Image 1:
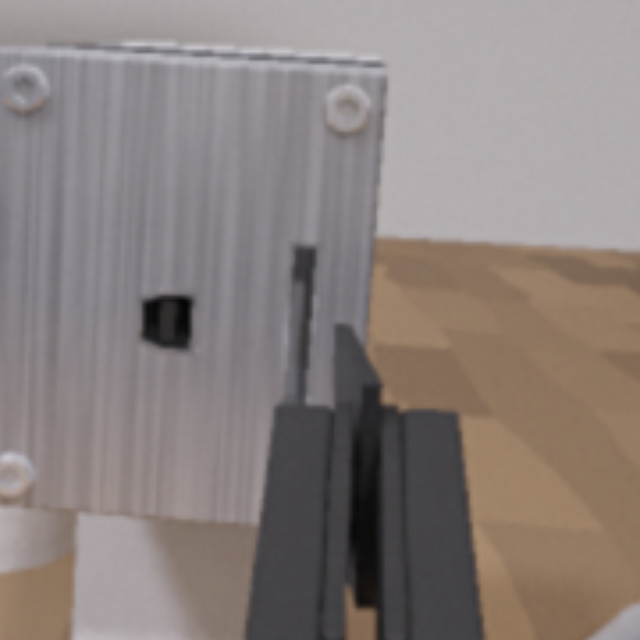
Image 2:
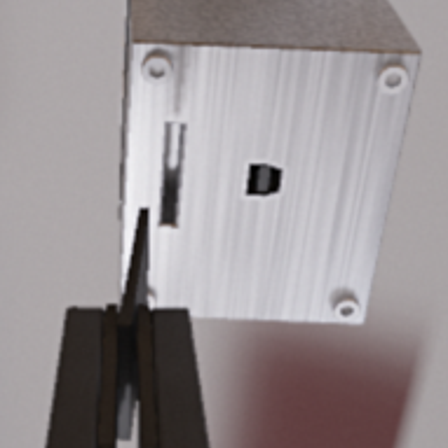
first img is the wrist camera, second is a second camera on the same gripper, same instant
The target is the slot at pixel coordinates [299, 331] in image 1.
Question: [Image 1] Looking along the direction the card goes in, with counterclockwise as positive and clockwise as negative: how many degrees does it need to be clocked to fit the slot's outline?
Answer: -2°
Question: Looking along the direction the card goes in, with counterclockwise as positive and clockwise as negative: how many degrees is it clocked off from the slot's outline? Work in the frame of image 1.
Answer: 2°
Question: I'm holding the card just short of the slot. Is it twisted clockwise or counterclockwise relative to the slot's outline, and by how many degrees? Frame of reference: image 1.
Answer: Counterclockwise, 2 degrees.
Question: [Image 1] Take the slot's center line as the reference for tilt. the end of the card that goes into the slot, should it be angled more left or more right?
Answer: right
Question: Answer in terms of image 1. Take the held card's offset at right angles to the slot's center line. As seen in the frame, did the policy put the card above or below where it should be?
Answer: Below
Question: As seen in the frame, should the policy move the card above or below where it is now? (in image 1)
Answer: Above
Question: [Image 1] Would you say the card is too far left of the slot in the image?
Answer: No
